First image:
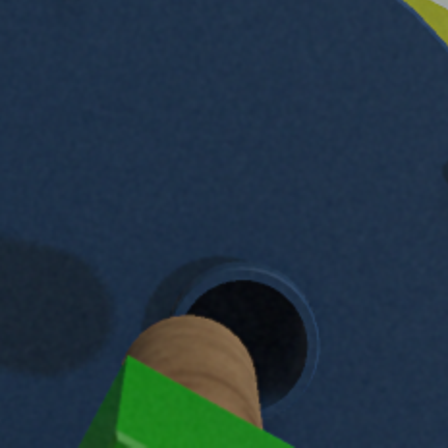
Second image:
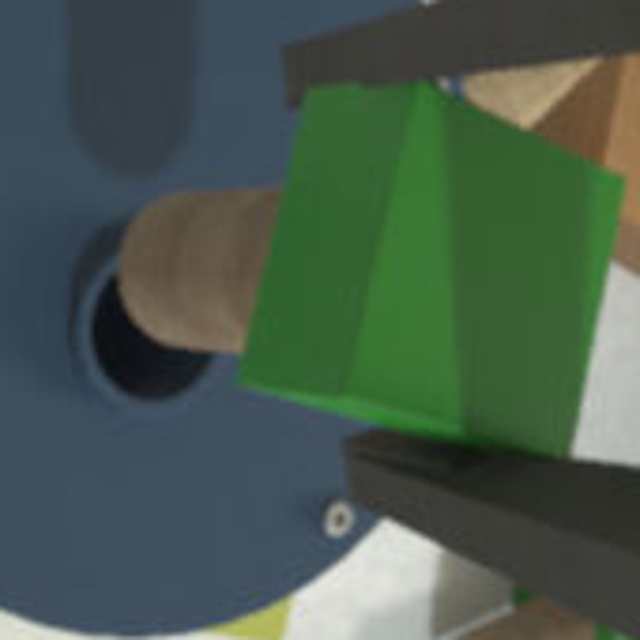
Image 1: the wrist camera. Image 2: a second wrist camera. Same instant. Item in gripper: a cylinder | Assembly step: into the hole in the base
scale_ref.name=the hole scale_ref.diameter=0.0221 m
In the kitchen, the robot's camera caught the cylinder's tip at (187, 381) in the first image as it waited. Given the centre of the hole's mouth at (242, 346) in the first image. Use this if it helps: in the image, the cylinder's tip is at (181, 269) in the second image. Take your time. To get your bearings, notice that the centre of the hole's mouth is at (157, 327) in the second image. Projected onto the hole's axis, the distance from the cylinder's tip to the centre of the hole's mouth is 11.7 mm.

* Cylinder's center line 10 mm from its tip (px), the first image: (186, 410)
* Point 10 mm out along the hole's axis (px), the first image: (245, 371)
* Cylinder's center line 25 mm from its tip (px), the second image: (282, 272)
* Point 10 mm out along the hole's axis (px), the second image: (192, 331)
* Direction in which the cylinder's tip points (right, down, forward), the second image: [-0.60, 0.01, 0.80]
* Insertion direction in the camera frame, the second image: [-0.60, 0.01, 0.80]
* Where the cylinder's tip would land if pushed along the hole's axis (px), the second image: (141, 267)
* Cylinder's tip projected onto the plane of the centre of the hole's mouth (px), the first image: (187, 351)

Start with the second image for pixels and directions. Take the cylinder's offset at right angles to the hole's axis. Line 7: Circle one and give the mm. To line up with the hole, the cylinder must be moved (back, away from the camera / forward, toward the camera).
Back, away from the camera, 3.5 mm

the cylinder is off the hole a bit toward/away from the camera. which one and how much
toward, 3.5 mm

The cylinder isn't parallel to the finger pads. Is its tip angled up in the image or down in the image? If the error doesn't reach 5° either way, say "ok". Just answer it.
ok
